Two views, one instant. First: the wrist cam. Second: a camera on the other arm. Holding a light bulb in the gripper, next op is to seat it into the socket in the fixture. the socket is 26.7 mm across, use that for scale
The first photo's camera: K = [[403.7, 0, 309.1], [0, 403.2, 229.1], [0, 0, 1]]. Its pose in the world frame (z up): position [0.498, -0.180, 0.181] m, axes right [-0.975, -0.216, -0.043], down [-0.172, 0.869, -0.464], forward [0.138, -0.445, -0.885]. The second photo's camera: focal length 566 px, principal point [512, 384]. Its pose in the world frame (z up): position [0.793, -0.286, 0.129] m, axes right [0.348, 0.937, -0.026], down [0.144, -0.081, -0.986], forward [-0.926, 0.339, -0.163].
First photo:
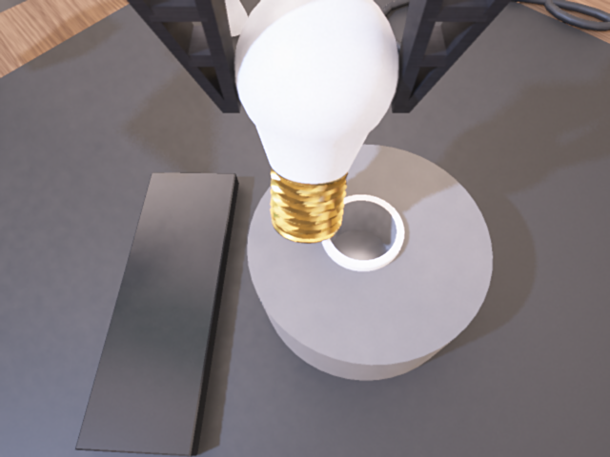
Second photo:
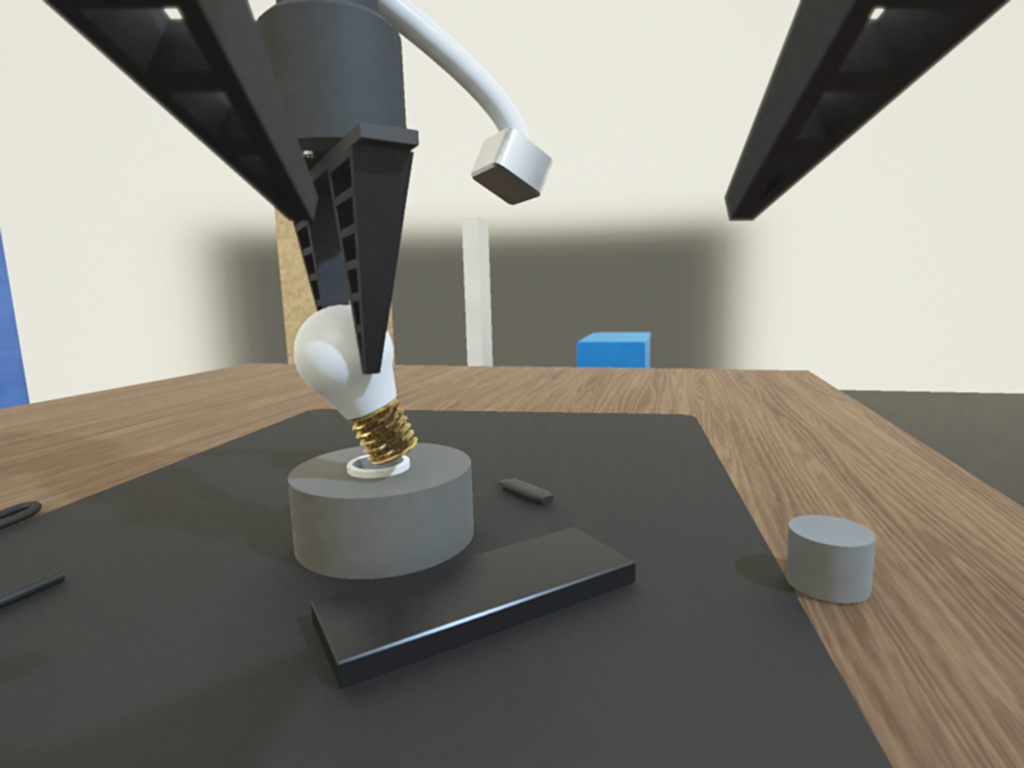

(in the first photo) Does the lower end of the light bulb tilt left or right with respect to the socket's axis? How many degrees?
Left, 5°

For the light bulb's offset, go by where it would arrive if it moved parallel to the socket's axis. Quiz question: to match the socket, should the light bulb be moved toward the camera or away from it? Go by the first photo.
Away from it

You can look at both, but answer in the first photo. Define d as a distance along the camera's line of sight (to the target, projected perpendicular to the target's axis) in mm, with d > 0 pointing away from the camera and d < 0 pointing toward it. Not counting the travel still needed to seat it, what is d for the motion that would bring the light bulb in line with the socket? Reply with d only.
2

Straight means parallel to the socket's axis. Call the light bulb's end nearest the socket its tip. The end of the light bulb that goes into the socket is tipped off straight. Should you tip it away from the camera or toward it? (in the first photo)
away

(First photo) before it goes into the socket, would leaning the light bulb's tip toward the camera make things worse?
yes
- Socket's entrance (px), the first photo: [362, 229]
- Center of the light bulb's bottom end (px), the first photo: [305, 221]
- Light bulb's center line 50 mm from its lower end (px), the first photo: [315, 86]
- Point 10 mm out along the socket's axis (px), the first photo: [364, 216]
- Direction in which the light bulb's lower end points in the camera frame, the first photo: [-0.06, 0.75, 0.66]
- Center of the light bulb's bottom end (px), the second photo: [394, 452]
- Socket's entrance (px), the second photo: [378, 461]
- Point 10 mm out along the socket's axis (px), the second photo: [377, 443]
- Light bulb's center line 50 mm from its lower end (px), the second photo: [348, 361]
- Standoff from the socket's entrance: 10 mm
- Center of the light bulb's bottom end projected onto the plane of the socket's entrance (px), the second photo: [395, 471]
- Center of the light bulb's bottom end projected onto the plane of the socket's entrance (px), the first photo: [307, 233]
